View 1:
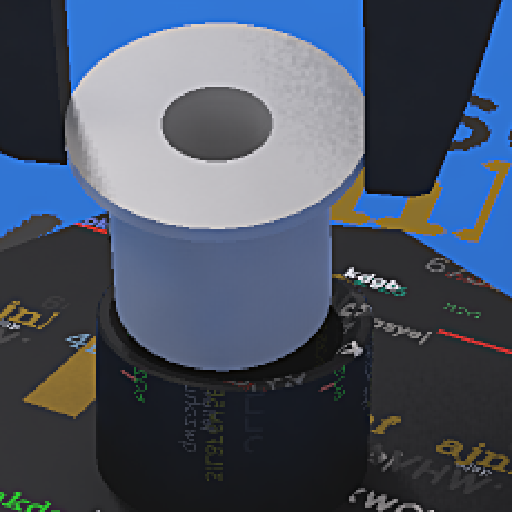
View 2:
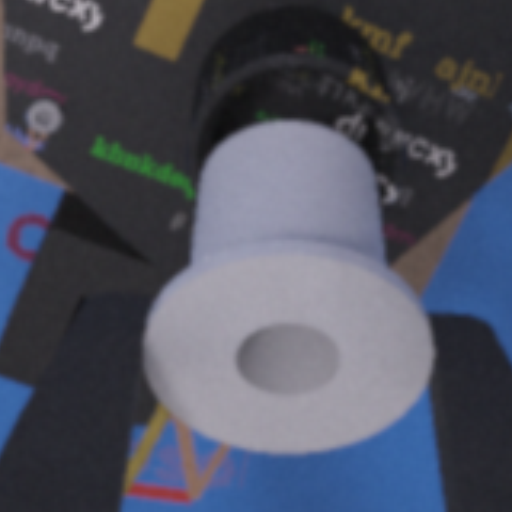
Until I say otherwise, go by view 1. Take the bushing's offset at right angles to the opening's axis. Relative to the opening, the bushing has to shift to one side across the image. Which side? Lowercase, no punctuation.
right
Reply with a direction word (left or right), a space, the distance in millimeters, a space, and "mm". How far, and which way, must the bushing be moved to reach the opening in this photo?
right 1 mm
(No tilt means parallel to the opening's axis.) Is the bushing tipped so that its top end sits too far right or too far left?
left
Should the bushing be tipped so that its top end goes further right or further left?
right
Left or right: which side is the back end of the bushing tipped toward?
Left
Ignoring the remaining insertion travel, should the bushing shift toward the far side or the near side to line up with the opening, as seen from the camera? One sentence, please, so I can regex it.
It should shift toward the far side.
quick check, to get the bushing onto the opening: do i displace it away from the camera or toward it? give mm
away from the camera, 2 mm
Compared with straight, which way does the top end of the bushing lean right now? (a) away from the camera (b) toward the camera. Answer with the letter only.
b
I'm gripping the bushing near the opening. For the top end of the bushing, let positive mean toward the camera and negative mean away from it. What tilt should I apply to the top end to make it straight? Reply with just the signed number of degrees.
-13.7
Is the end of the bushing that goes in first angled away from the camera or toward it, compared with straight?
away
